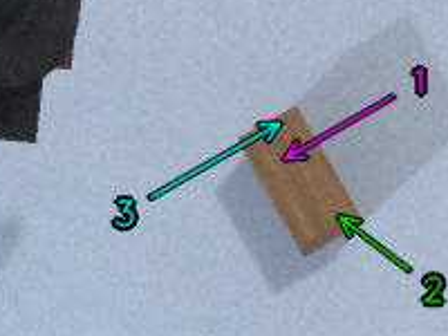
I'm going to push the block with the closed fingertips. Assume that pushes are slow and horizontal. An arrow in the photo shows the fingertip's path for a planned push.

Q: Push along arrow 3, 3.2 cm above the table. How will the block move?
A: It slides, and turns clockwise by about 30° (seen from above).
